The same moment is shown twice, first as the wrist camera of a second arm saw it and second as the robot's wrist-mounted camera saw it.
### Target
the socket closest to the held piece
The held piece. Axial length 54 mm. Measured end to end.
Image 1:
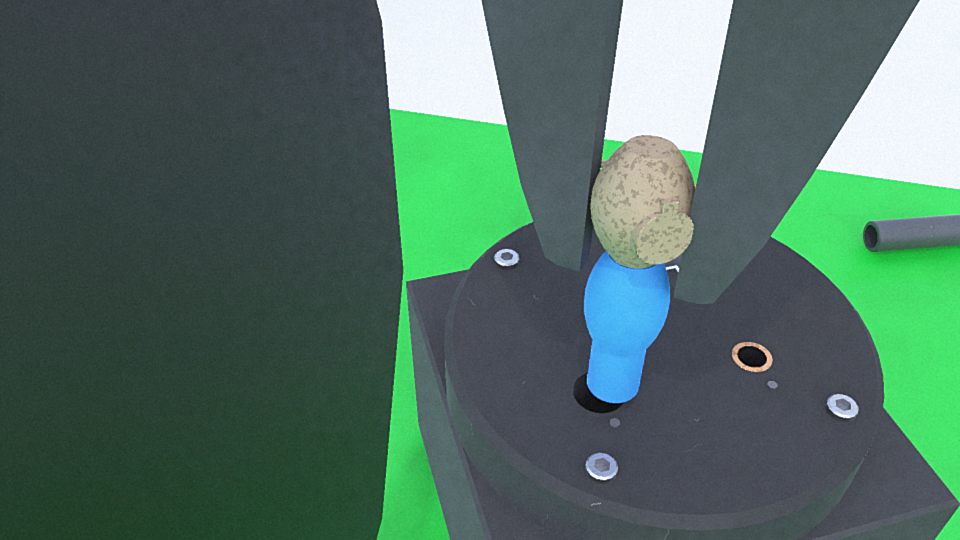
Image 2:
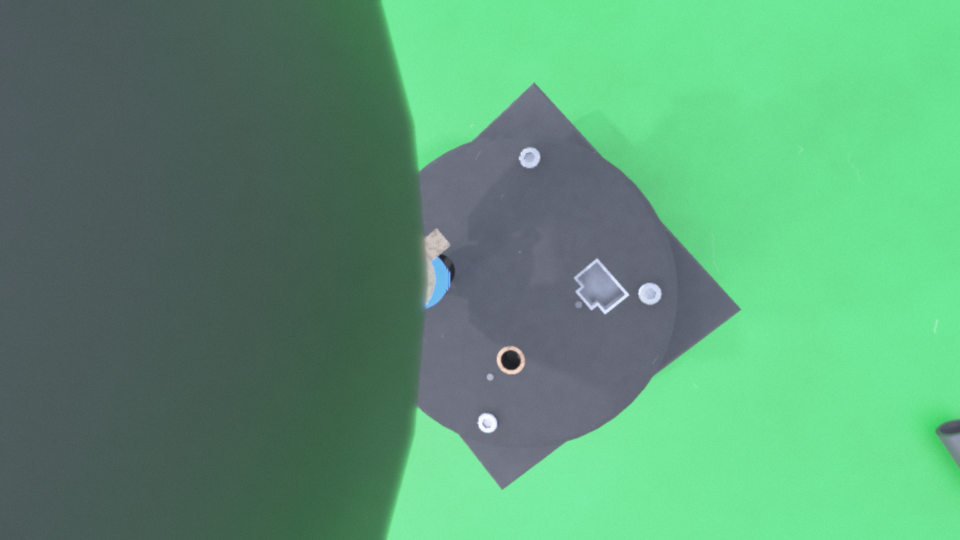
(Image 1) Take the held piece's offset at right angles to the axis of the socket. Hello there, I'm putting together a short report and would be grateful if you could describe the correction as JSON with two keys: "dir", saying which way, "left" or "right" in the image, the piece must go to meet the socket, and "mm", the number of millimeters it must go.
{"dir": "left", "mm": 2}

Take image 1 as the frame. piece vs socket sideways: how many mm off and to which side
2 mm, right

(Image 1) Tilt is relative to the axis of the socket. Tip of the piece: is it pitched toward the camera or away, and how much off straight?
Toward, 7°

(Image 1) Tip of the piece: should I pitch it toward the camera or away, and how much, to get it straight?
Away, 7°

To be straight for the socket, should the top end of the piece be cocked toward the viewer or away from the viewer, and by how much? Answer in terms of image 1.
Toward the viewer, 7°
